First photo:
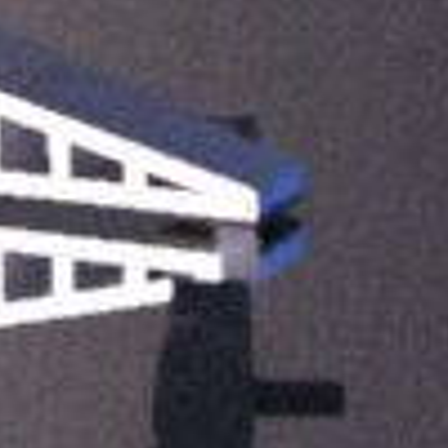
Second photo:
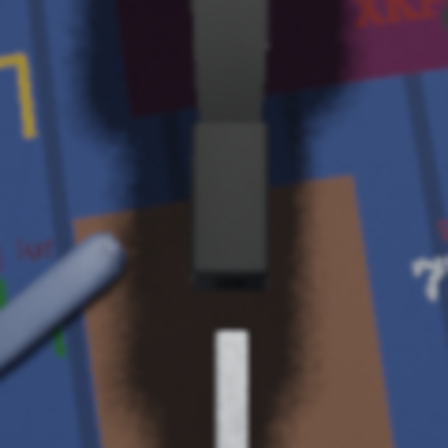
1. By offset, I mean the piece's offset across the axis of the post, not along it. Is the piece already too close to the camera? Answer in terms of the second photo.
Yes
